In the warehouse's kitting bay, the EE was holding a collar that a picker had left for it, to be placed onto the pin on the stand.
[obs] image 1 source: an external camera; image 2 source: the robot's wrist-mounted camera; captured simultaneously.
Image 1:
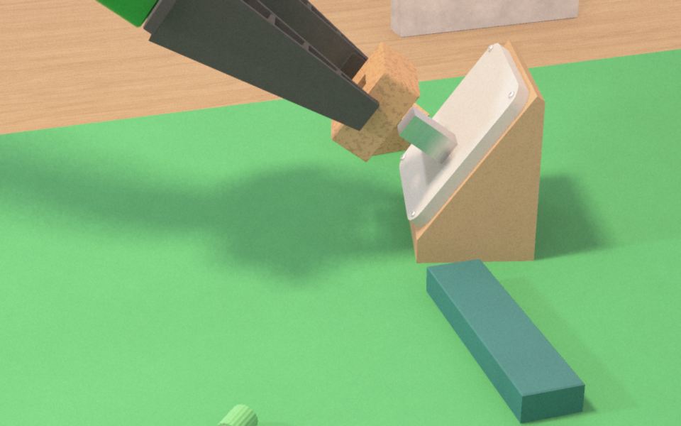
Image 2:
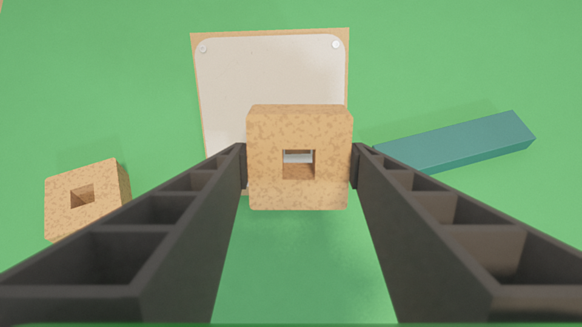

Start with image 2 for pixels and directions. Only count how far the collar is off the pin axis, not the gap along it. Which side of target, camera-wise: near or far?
Far.

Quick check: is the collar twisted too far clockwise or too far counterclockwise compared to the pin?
clockwise

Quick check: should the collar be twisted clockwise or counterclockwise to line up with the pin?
counterclockwise
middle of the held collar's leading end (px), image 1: (391, 112)
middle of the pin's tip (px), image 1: (406, 120)
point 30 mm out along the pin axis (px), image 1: (359, 88)
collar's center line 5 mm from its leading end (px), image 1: (383, 107)
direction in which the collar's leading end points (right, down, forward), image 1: [0.81, 0.52, 0.27]
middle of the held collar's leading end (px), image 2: (297, 149)
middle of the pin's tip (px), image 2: (297, 141)
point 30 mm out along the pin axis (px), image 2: (298, 162)
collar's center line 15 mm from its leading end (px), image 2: (298, 159)
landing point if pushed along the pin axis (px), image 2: (297, 143)
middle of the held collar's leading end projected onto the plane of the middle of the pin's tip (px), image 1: (404, 121)

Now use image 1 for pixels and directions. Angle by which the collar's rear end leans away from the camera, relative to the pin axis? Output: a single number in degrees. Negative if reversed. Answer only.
0
